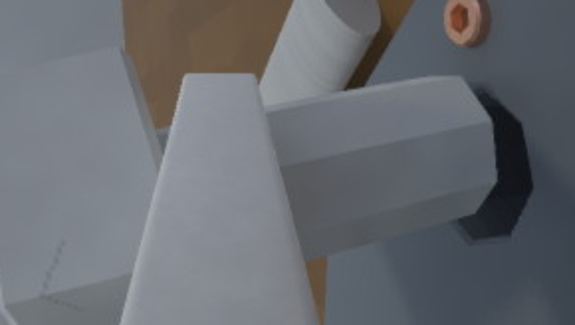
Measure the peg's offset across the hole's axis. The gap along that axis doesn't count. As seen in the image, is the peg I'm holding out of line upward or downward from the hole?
upward
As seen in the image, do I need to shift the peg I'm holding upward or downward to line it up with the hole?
downward
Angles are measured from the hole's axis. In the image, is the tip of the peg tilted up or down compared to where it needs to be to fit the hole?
up
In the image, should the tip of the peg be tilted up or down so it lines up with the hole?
down
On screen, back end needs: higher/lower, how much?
Higher, 7°
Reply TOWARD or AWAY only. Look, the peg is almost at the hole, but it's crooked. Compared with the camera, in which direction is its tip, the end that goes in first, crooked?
TOWARD
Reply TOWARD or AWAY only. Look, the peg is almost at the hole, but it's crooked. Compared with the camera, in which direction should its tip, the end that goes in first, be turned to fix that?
AWAY
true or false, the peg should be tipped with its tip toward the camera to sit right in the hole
false
